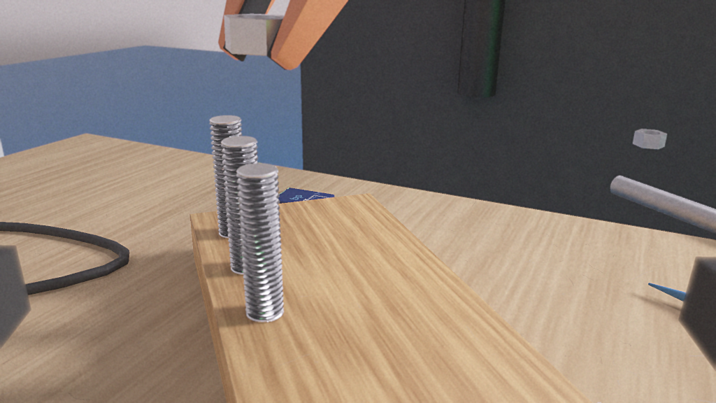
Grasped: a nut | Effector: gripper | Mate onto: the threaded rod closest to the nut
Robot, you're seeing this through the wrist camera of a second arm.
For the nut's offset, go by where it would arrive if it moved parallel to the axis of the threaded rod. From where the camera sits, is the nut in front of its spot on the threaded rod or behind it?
in front

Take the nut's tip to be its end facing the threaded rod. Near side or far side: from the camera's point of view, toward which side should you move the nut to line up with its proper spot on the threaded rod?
Far side

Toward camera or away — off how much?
2 mm toward the camera.

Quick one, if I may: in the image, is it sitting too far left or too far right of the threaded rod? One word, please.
right

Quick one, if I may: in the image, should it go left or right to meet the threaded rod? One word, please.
left
